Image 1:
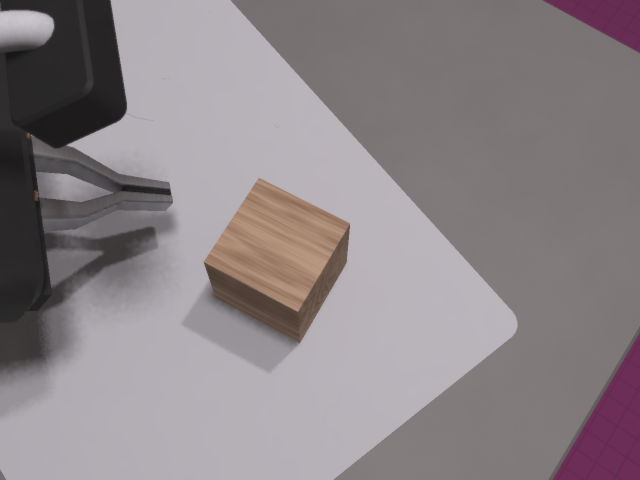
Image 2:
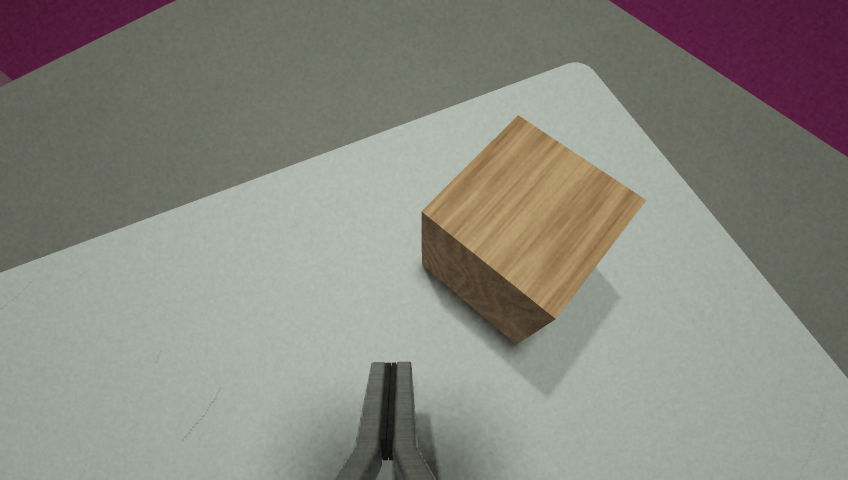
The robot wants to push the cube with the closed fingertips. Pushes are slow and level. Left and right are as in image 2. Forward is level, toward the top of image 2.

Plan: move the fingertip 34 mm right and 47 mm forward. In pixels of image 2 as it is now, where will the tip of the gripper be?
[486, 242]

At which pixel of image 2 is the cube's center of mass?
[517, 237]

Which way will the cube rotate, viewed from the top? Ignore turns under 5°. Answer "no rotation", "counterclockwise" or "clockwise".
clockwise
